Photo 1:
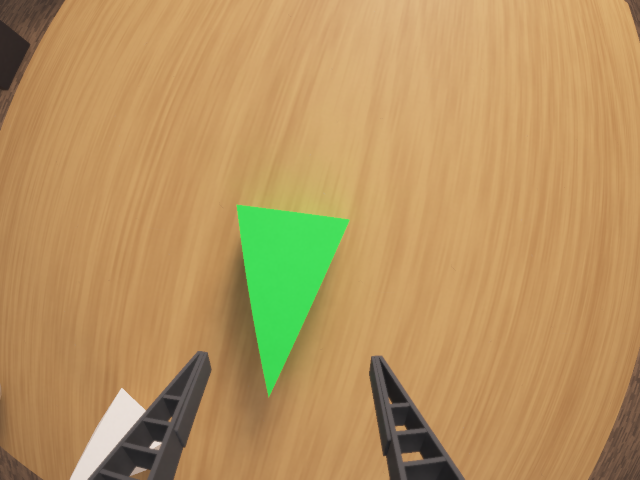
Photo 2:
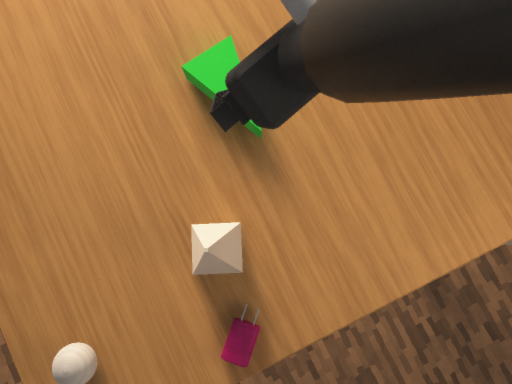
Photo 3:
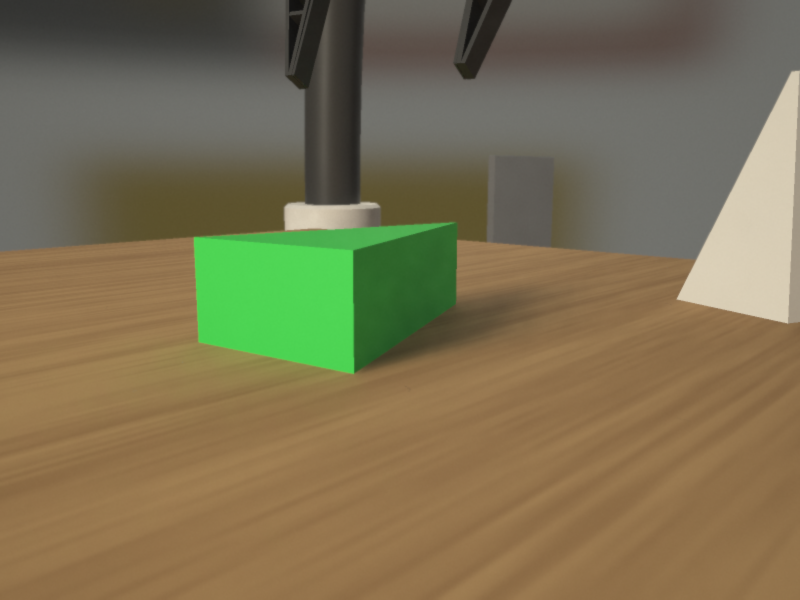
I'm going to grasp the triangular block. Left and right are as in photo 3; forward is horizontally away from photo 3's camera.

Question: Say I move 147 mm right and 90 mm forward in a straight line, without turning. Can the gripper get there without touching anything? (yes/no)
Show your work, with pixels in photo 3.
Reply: Path of the gripper's tip: (375, 77) to (701, 102)
Height above the table: 83 mm to 83 mm
Nothing is in the way.
Answer: yes
